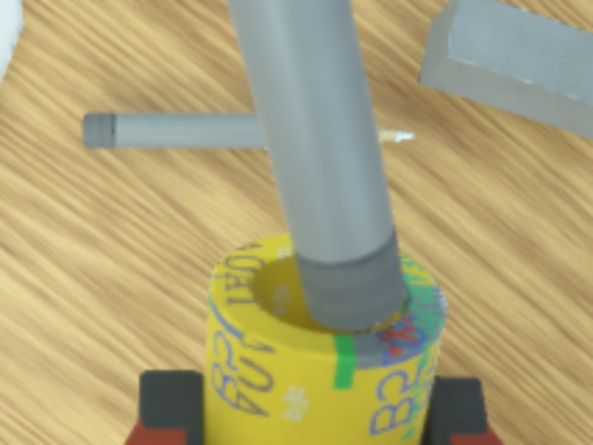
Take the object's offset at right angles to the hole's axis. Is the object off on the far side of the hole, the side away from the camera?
No

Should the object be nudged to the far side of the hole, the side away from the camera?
Yes

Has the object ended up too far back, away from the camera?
No

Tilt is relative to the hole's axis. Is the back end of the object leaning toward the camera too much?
Yes

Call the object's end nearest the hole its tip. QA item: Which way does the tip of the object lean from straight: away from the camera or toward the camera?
The tip leans 8° away from the camera.

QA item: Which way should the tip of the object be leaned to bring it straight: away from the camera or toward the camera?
The tip should be leaned 8° toward the camera.

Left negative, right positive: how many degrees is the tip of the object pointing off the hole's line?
16°

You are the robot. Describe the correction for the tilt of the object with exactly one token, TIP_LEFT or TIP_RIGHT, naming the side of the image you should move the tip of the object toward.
TIP_LEFT

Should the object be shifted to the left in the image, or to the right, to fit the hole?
It should be shifted to the left.
